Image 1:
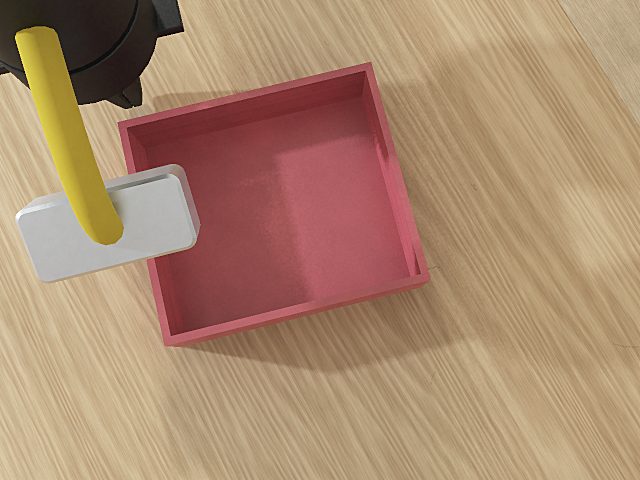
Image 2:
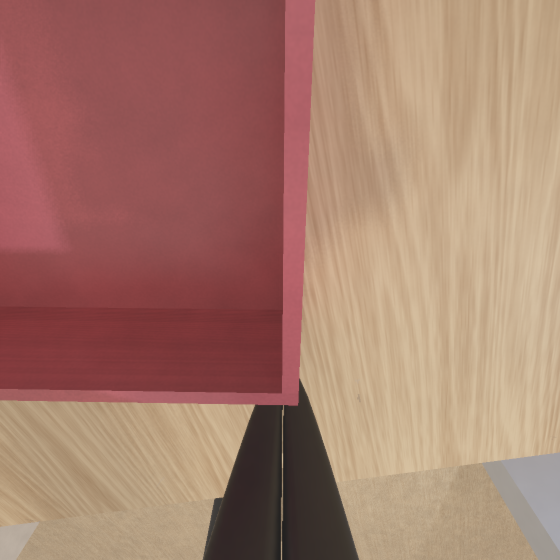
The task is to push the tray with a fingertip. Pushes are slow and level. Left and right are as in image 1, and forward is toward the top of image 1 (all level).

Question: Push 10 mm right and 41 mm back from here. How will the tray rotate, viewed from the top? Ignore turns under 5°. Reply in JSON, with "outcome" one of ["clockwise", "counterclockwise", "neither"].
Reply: {"outcome": "counterclockwise"}
